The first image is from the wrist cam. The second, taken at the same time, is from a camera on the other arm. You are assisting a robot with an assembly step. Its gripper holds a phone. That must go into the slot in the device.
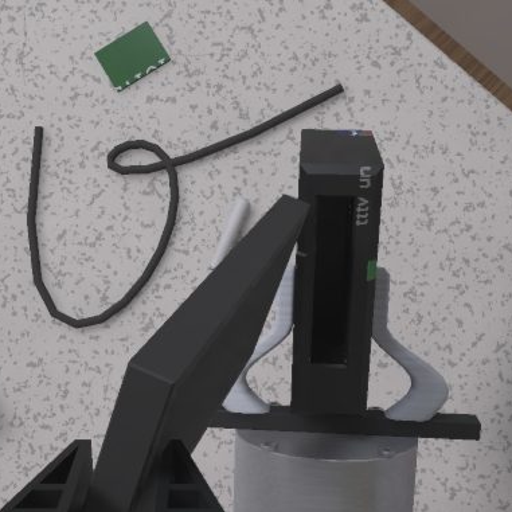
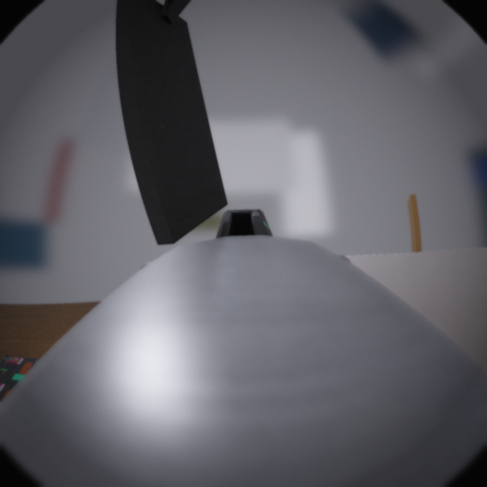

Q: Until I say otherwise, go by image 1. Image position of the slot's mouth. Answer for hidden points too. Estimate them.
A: (331, 284)
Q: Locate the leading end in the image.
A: (268, 276)
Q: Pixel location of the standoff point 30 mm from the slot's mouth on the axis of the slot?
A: (334, 324)
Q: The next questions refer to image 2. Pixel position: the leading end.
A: (199, 220)
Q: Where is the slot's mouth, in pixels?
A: (241, 227)
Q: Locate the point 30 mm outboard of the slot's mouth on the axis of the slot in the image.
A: (238, 152)
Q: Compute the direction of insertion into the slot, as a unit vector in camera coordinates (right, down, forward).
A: [0.04, 0.92, 0.40]
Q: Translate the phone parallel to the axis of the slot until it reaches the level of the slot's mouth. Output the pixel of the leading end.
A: (200, 227)
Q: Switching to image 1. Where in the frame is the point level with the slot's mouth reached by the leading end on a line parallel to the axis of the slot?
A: (268, 273)
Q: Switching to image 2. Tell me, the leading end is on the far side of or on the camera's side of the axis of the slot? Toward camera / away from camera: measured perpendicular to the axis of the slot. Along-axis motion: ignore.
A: far side
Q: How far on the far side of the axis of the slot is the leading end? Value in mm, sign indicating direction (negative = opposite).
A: 5.0
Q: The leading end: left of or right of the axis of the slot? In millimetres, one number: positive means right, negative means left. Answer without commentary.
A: -17.2
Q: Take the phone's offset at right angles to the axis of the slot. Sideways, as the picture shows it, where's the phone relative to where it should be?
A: Too far left
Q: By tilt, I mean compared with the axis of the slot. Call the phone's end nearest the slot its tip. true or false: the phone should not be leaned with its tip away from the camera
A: false
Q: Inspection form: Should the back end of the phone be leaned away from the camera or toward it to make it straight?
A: The back end should be leaned 2° toward the camera.
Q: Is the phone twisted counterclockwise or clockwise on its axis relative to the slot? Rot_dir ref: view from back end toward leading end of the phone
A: clockwise
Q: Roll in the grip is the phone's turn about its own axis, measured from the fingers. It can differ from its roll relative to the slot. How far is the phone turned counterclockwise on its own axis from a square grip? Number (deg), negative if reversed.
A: -19
